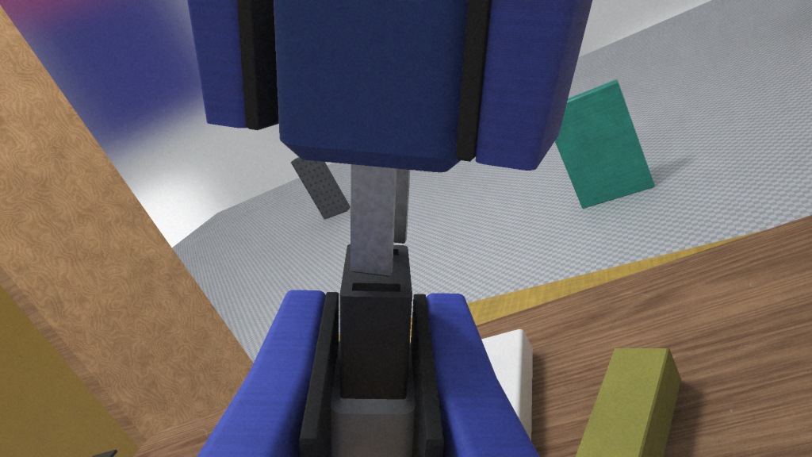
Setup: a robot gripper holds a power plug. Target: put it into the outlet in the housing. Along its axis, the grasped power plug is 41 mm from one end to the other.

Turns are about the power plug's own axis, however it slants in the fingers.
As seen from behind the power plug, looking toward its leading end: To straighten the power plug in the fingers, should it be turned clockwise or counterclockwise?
Clockwise
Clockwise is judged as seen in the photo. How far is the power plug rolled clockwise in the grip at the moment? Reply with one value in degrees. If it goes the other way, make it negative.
-12
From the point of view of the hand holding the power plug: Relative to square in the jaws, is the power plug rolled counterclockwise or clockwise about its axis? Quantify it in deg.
Counterclockwise, 12 deg
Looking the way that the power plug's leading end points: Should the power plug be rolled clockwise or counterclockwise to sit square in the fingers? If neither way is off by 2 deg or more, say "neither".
Clockwise
